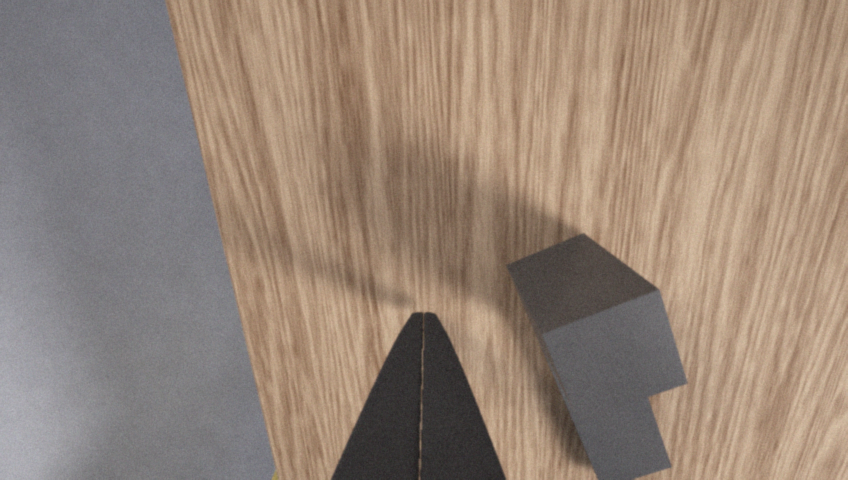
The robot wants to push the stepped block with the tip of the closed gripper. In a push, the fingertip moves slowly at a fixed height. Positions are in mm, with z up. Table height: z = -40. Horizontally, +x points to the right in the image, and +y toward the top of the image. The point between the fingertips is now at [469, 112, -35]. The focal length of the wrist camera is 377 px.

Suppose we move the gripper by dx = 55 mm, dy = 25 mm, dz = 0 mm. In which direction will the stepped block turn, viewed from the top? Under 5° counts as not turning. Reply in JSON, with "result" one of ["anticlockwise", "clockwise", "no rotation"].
{"result": "clockwise"}

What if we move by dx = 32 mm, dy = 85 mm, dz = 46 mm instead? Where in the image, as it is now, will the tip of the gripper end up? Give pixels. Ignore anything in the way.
[548, 112]

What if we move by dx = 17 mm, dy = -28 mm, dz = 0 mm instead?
[461, 369]

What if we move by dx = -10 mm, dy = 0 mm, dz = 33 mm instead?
[395, 361]

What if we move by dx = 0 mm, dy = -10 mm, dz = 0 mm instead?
[423, 335]
